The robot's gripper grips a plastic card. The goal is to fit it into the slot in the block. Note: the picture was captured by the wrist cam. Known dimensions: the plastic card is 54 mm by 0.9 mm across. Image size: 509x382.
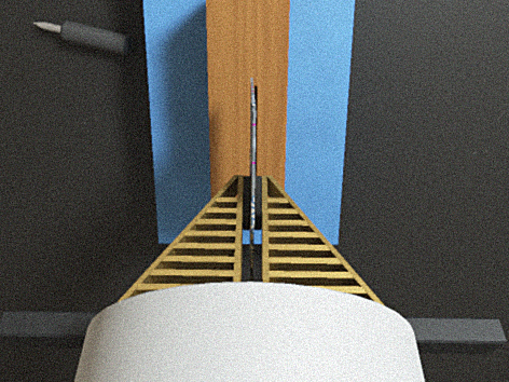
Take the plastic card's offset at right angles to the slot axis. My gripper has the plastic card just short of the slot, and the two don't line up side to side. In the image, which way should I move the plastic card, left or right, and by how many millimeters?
Right, 2 mm
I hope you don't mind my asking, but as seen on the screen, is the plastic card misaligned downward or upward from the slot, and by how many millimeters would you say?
Upward, 7 mm
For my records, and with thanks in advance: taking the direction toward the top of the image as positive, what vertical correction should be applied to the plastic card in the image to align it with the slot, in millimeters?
-7 mm
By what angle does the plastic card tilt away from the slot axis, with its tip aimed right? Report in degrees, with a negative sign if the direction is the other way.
-0.5
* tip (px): [251, 135]
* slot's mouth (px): [255, 137]
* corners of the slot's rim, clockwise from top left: [254, 88], [257, 88], [256, 184], [253, 184]
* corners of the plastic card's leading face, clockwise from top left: [250, 80], [252, 80], [251, 186], [249, 186]
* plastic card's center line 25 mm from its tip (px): [251, 149]
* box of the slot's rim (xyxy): [253, 88, 257, 184]
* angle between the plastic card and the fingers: 34.2 degrees
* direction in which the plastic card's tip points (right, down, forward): [-0.01, -0.28, 0.96]
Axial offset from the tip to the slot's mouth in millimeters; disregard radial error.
Can't tell exactly when looking along the axis: roughly 18 to 42 mm. A look from the side would settle it.
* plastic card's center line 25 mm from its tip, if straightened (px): [250, 150]
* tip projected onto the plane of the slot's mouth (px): [251, 124]
